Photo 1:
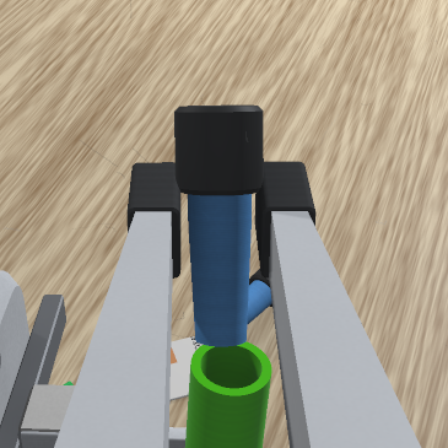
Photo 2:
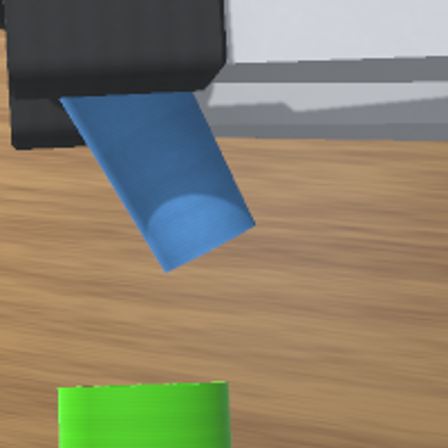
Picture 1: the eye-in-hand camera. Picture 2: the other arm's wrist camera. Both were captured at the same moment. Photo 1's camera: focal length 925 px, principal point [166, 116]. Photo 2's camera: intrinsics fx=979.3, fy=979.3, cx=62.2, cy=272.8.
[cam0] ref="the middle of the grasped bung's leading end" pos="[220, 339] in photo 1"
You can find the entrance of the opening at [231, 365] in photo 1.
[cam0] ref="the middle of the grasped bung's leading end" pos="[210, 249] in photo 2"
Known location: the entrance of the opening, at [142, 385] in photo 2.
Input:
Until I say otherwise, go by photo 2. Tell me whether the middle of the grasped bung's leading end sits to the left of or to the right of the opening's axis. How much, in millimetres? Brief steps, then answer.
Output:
Leading end at [210, 249], opening at [142, 385]
Gap along the axis ≈ 12.7 mm
Pushed straight in, it lands at [217, 382]
Its miss has a component of 74.5 px to the right
Scale that way ≈ 10.56 px/mm
Offset = 74.5 / 10.56 = 7.1 mm
=> right, 7.1 mm
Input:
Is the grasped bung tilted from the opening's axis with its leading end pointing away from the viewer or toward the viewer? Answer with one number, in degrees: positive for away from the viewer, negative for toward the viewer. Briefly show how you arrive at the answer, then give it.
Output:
If it were straight, the grasped bung would be seen about 97° from end-on
It's seen about 89° from end-on
Its tail end leans 97 - 89 = 8° toward the viewer, so its leading end points away from the viewer
=> +8
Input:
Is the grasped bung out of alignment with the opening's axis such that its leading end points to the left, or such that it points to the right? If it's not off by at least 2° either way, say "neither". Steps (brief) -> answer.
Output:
Leading end at [210, 249]
10 mm back along its center line: [160, 157]
If it were straight, that would be at [205, 146]
The difference has a component of 45.3 px to the left
At about 10.5 px/mm, that's 45.3 / 10.5 = 4.3 mm
Its tail end leans asin(4.3 / 10) = 25° that way, so its leading end points to the right
=> right
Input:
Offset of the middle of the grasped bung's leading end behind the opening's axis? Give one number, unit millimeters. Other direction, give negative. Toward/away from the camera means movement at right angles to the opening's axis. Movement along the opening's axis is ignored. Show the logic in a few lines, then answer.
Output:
Photo 2: leading end at [210, 249], opening at [142, 385]
Photo 1: leading end at [220, 339], opening at [231, 365]
Let g be the gap along the axis, d the offset away from photo 2's camera, and s the offset to the right in photo 2
s ≈ 7.1 mm
In photo 2 it looks 12.6 mm out along the axis: 1.0 g + 0.01 d = 12.6
In photo 1 it looks -2.4 mm across the axis (right is positive): 1.0 d - 0.05 s = -2.4
Solving: g = 12.6 mm, d = -2.0 mm
=> -2.0
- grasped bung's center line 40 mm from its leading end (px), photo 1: [218, 129]
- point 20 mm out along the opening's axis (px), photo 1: [238, 287]
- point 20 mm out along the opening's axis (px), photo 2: [134, 181]
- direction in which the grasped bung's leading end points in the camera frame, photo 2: [0.47, 0.88, -0.02]
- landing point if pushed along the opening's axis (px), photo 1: [216, 389]
